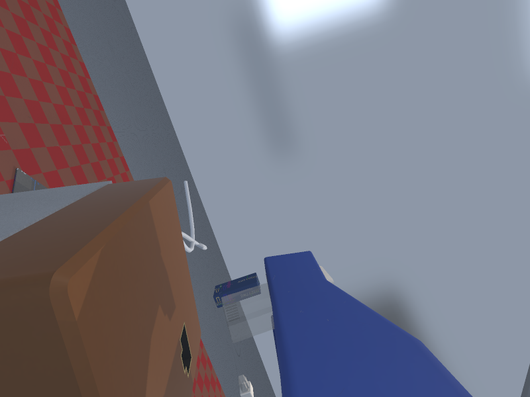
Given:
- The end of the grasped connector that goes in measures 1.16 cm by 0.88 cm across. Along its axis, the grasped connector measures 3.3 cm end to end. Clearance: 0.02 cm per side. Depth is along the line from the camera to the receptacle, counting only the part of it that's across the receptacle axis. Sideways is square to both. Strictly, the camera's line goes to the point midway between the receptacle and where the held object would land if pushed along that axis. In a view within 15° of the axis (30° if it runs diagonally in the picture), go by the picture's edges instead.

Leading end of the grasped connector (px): [226, 320]
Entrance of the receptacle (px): [186, 349]
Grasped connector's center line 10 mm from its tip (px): [259, 309]
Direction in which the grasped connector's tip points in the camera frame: [-0.95, 0.25, -0.20]
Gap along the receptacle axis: 12.4 mm
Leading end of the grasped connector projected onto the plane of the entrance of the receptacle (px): [183, 327]
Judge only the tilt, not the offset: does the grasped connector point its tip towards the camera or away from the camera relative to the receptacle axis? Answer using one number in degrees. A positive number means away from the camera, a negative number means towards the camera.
-5
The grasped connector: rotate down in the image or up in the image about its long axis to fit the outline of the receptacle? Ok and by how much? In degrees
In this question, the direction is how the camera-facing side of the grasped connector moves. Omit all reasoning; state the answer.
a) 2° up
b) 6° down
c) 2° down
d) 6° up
d
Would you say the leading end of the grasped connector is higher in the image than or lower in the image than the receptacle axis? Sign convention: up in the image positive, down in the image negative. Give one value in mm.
5.9
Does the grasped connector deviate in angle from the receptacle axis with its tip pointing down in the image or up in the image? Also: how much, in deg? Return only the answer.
Down, 10°
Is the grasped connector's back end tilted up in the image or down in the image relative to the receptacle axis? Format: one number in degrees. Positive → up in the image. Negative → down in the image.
10
